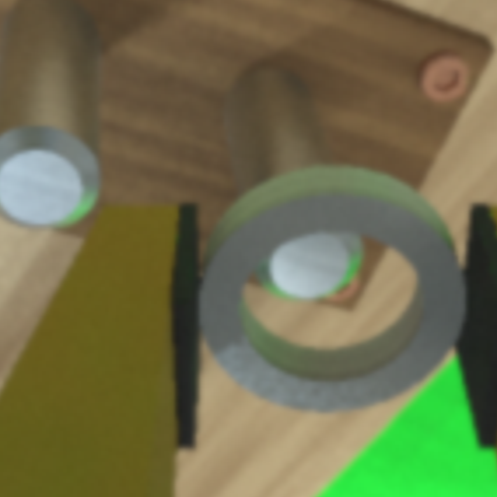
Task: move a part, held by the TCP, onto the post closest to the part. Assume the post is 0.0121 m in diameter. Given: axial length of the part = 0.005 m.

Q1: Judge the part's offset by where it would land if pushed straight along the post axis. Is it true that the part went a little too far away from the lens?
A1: No
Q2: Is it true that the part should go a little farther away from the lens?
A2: Yes
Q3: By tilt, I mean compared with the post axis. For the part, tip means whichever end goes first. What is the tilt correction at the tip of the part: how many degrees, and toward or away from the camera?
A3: 3° toward the camera
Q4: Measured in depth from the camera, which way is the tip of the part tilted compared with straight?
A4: Away from the camera
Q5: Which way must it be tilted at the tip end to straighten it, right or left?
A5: left
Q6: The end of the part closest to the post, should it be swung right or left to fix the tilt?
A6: It should be swung left.
